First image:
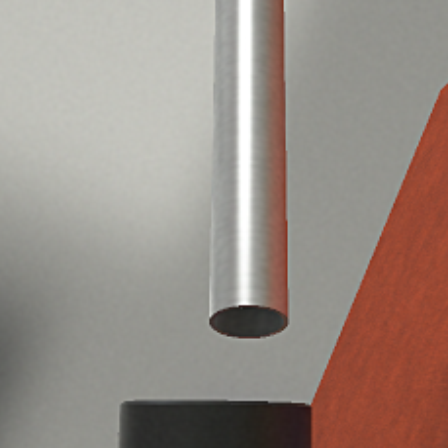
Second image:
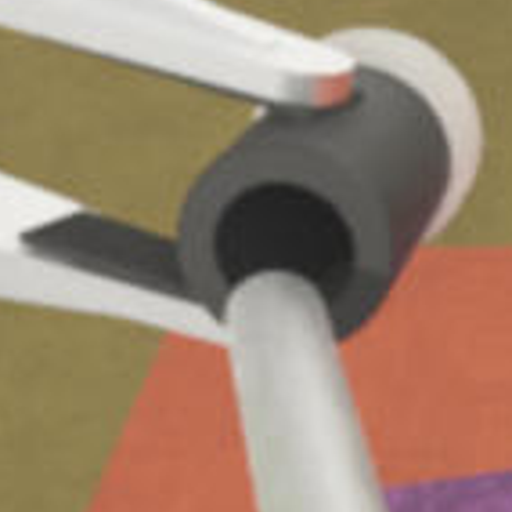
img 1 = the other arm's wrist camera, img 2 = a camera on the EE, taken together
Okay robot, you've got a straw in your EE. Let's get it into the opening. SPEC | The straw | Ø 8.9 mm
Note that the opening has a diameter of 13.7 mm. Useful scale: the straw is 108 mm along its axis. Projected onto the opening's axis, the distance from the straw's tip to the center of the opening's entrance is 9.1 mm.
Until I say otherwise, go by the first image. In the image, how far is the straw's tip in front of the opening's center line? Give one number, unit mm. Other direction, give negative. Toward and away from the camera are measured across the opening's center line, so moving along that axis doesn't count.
-1.4

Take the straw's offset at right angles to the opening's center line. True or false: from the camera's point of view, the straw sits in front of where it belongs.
False

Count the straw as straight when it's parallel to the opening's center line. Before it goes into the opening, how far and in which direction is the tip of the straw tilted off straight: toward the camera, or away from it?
19° toward the camera

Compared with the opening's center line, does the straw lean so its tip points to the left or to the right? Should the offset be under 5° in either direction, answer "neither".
neither

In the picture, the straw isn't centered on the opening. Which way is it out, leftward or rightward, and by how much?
Rightward, 3.3 mm

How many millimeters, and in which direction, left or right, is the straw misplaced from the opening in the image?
3.3 mm, right

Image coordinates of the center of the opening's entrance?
(217, 403)

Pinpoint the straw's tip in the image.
(248, 322)

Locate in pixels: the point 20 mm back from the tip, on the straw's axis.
(249, 171)

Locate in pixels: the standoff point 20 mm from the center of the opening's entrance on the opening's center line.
(221, 224)

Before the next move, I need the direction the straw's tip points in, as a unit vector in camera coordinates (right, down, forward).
[0.04, 0.90, -0.43]

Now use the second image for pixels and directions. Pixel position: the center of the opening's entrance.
(284, 250)

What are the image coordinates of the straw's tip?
(275, 318)

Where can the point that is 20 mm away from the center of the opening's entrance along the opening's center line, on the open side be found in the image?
(225, 326)

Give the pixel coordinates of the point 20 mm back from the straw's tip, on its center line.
(295, 402)

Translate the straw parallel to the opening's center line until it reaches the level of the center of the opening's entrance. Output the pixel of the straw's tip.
(300, 284)

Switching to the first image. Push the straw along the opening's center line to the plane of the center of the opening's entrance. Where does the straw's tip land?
(247, 403)
